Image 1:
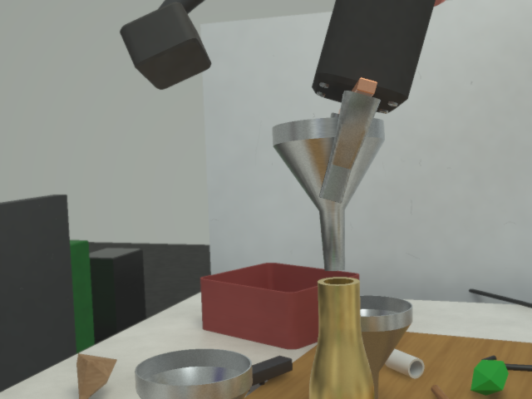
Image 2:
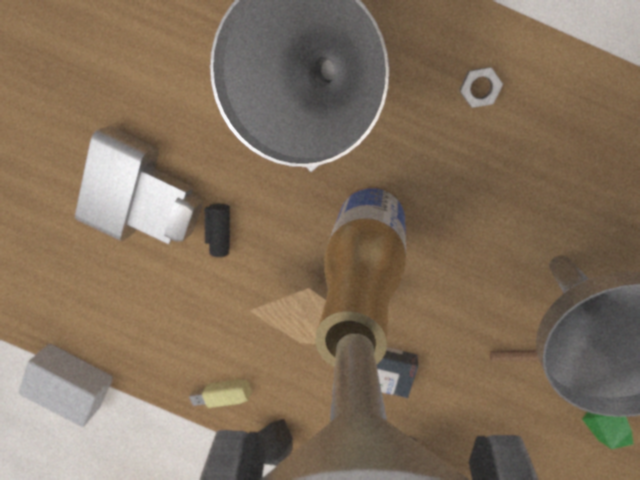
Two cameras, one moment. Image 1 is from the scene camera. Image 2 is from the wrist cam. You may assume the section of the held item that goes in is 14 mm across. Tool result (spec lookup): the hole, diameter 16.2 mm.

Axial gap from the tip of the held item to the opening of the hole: 5.8 mm
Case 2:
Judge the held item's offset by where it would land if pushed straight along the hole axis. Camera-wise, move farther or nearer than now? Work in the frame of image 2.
Farther
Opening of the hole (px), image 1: (338, 281)
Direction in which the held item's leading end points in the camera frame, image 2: [0.03, -0.36, 0.93]
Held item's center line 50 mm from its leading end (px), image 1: (330, 177)
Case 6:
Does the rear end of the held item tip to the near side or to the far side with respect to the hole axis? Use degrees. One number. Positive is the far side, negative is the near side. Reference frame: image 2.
-2.0
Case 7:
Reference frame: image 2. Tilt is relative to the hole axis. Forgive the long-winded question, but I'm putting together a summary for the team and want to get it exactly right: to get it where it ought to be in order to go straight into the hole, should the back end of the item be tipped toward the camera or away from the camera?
Away
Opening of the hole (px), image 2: (350, 342)
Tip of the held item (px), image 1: (334, 270)
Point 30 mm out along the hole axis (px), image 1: (337, 226)
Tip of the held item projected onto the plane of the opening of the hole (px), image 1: (335, 280)
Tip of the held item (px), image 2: (354, 349)
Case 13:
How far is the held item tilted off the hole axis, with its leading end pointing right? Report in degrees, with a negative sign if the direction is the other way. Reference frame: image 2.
-6.8
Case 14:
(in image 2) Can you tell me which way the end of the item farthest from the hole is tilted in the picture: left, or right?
Right
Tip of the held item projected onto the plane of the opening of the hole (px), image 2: (356, 338)
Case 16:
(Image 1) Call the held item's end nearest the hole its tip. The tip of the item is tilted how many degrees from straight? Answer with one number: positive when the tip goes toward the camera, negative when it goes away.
+6.9°
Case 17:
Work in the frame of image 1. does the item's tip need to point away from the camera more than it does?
yes
